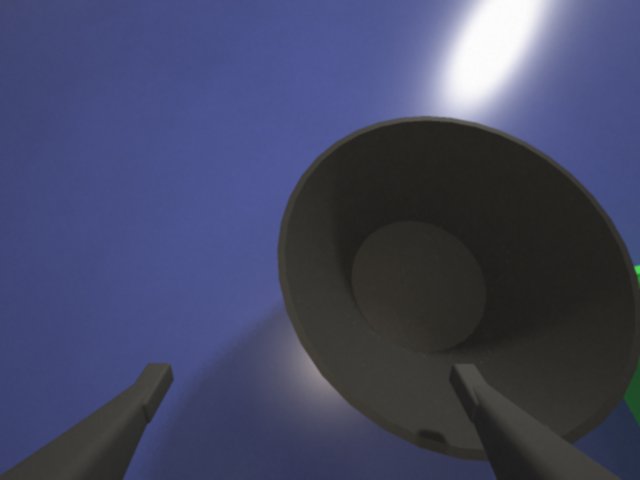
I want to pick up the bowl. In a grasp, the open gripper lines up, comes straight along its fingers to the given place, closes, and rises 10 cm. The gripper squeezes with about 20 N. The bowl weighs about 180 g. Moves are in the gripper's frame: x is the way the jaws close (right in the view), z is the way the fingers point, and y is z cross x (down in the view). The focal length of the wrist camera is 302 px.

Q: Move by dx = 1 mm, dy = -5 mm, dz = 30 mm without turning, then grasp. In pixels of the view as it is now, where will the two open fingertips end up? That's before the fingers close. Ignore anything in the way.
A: (201, 312) and (426, 313)

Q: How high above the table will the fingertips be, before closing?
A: 49 mm

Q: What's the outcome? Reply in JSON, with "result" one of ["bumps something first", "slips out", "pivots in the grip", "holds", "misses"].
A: {"result": "pivots in the grip"}

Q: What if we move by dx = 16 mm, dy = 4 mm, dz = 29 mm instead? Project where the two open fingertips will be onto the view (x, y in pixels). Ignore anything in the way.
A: (235, 331) and (456, 332)

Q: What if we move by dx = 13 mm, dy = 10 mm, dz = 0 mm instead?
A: (211, 392) and (478, 392)

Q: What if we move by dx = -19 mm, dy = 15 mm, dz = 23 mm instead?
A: (159, 359) and (384, 359)

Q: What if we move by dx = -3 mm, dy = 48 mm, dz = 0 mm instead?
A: (184, 459) and (425, 458)

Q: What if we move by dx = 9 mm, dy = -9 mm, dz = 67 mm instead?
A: (238, 269) and (420, 271)

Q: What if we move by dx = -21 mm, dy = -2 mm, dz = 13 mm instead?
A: (135, 342) and (388, 343)

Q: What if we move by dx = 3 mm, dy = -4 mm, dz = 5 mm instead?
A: (184, 353) and (452, 353)
